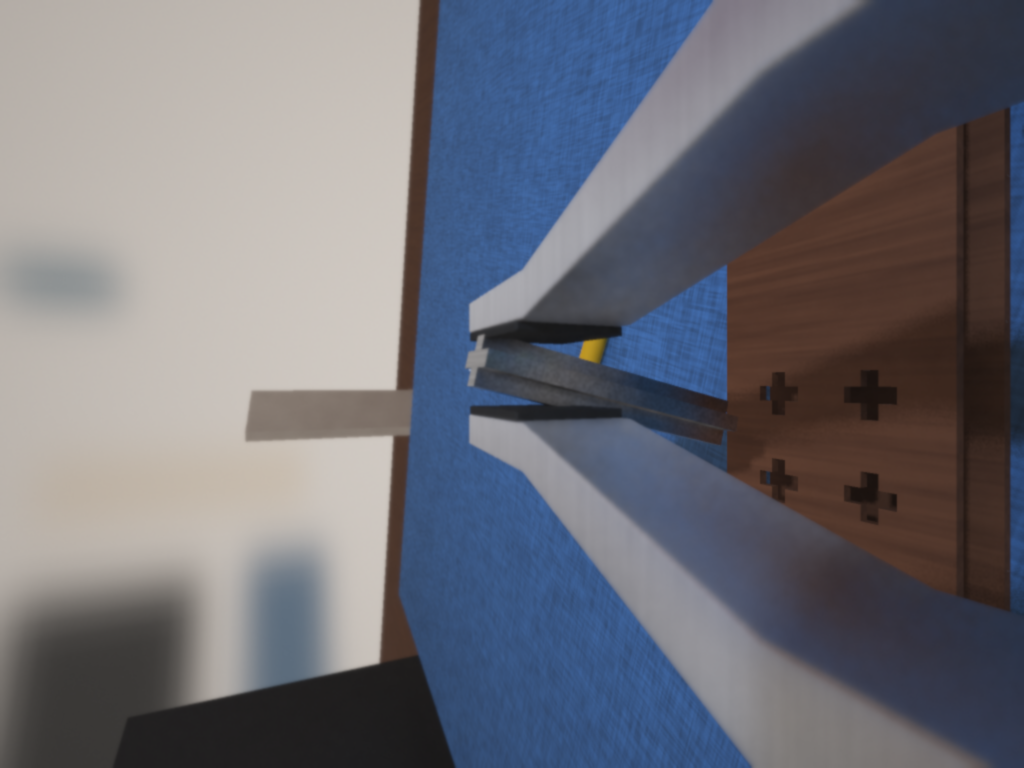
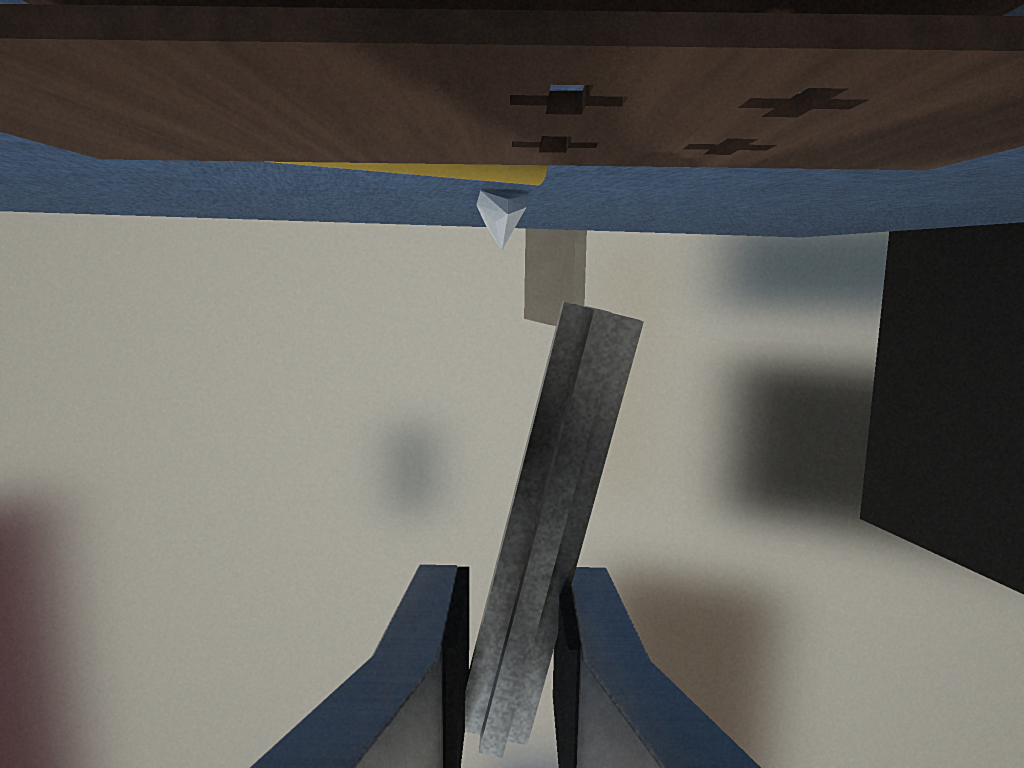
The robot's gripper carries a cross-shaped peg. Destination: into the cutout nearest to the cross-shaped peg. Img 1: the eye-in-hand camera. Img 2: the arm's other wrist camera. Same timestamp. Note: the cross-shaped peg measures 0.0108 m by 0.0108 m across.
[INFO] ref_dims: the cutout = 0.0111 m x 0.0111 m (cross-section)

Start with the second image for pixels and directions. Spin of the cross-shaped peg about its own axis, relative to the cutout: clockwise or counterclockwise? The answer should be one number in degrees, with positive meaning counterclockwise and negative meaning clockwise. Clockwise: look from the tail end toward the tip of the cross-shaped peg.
0

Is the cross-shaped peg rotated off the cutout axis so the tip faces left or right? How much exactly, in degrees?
right, 13 deg

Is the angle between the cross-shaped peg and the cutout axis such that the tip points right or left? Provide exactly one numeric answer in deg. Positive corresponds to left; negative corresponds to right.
-13

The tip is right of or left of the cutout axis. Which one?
right

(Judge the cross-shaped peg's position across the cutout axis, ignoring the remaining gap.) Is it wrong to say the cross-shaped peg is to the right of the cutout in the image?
No
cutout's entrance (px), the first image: [778, 393]
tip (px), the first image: [719, 422]
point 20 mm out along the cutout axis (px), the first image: [720, 394]
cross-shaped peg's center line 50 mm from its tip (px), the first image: [538, 375]
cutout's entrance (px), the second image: [554, 144]
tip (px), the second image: [602, 311]
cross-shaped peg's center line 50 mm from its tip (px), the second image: [514, 646]
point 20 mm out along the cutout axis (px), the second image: [551, 300]
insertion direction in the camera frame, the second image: [0.01, -0.99, -0.16]
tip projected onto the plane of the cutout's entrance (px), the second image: [608, 144]
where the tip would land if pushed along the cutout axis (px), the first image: [780, 420]
